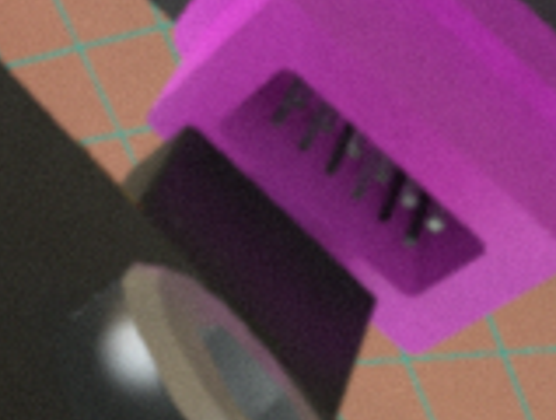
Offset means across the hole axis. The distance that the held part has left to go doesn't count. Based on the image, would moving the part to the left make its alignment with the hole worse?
Yes
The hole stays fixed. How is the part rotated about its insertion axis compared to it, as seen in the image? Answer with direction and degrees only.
clockwise 2.3 degrees
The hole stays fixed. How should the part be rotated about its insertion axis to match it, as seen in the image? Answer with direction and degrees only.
counterclockwise 2.3 degrees
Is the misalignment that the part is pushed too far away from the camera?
Yes
